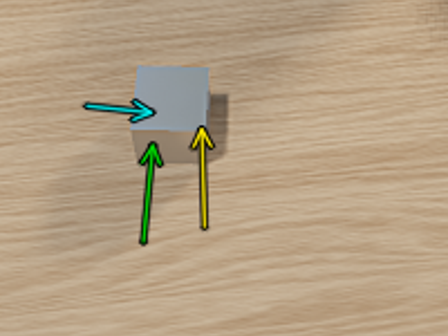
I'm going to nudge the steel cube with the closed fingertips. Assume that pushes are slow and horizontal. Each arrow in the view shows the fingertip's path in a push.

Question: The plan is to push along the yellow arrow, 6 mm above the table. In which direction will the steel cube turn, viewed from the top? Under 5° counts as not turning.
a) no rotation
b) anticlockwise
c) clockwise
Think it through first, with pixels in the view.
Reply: The push goes from (204, 227) to (201, 129).
In the view, it goes mostly up.
The center of mass is at (172, 115). Projected to the push's height, it's at (173, 124).
The push's line passes right of the center of mass.
Pushing up, right of the center of mass, turns it counterclockwise.
Answer: b
